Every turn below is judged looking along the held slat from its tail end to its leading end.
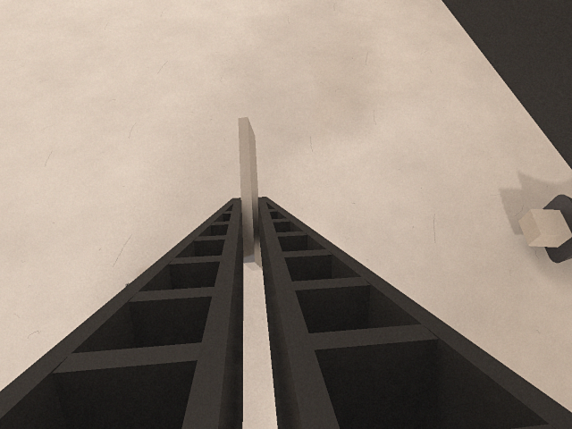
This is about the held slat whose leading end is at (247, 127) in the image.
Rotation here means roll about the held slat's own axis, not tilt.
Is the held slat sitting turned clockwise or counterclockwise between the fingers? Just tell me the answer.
counterclockwise
